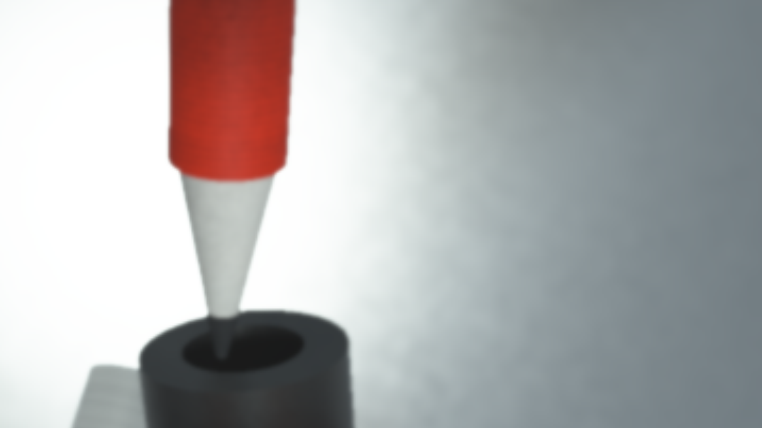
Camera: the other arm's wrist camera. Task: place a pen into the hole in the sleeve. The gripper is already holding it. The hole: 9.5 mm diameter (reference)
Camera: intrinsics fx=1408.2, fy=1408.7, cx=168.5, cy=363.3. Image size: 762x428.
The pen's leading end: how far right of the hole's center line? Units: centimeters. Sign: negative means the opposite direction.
-0.17
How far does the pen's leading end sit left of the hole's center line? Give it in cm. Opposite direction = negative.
0.17
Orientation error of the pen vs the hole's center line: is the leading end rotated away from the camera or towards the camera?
away
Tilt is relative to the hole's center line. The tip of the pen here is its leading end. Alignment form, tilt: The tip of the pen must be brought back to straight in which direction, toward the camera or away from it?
The tip must be brought back 6° toward the camera.
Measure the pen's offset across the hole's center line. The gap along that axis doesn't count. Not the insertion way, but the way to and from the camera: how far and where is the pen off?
1.7 mm too close to the camera
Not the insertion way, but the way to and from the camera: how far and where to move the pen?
1.7 mm farther from the camera
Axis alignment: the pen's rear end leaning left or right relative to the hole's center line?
right
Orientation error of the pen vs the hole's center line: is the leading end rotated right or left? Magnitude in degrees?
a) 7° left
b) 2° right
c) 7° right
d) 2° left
a
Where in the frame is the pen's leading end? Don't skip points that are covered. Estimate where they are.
(221, 355)
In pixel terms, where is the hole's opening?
(242, 347)
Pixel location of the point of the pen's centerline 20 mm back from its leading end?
(229, 100)
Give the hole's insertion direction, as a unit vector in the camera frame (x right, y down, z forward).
[0.11, 0.91, 0.39]
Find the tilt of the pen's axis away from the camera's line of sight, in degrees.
62°
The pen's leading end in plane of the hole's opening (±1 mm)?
yes
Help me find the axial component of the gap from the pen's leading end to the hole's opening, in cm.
0.02 cm
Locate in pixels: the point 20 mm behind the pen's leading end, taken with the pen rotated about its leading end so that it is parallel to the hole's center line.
(195, 94)
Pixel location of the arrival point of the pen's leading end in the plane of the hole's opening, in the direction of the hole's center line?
(221, 358)
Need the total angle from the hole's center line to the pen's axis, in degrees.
9°
